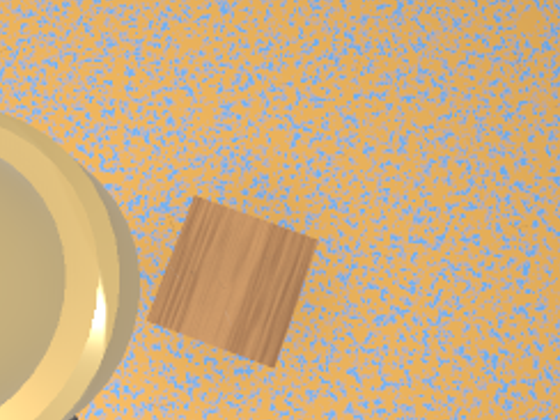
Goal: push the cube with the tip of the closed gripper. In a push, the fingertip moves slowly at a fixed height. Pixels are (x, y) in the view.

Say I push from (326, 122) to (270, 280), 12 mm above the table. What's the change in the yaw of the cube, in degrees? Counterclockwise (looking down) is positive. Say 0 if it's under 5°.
-33
